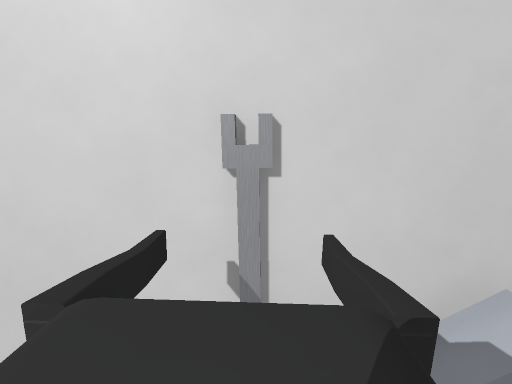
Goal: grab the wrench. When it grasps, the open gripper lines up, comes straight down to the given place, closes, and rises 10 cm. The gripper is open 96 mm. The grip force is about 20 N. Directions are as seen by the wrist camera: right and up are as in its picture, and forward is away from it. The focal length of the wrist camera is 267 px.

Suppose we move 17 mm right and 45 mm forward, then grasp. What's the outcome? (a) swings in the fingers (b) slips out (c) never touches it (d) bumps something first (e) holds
e

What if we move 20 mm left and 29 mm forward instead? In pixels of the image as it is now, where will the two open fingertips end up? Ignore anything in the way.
[152, 237] and [284, 241]

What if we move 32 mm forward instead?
[180, 236] and [311, 240]

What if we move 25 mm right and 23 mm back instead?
[199, 254] and [381, 259]

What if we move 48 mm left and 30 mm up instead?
[88, 197] and [243, 201]

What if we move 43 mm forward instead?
[184, 234] and [308, 237]

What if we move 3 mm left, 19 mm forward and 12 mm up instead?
[170, 222] and [310, 226]
